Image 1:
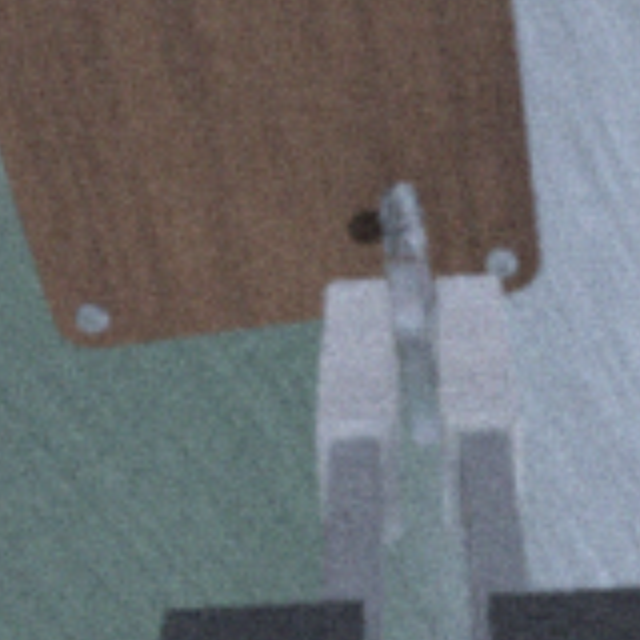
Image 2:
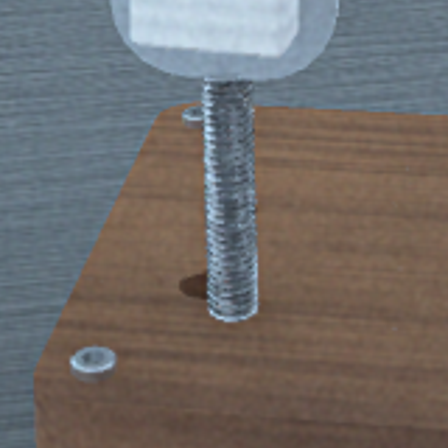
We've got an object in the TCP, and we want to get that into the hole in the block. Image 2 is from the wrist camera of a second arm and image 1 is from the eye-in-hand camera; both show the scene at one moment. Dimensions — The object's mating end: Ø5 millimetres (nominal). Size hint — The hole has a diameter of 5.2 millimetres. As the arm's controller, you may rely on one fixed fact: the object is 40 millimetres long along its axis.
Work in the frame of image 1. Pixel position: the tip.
(400, 200)
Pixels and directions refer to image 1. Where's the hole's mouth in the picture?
(368, 227)
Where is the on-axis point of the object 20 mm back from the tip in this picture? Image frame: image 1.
(408, 283)
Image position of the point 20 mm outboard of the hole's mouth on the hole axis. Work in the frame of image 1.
(366, 312)
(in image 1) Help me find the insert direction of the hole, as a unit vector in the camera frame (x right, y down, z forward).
[-0.04, -0.45, 0.89]
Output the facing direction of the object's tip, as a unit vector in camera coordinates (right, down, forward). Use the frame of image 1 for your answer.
[-0.08, -0.45, 0.89]
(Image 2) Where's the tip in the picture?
(233, 309)
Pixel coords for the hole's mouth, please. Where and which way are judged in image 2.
(206, 284)
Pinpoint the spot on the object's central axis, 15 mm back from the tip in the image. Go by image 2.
(229, 170)
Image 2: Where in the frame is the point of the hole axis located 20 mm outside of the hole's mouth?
(203, 99)
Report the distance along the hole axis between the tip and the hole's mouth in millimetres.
0 mm
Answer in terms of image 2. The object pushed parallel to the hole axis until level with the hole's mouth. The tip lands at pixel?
(233, 311)
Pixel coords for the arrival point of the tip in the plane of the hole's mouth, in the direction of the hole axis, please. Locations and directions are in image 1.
(400, 199)
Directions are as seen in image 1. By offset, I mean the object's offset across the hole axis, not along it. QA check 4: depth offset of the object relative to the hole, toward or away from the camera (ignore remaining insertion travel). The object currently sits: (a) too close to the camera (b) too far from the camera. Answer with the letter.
a
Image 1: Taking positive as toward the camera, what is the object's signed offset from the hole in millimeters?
+4 mm
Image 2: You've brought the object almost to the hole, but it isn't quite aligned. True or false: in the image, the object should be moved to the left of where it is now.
True
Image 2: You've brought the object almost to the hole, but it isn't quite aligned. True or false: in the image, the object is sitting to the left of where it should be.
False
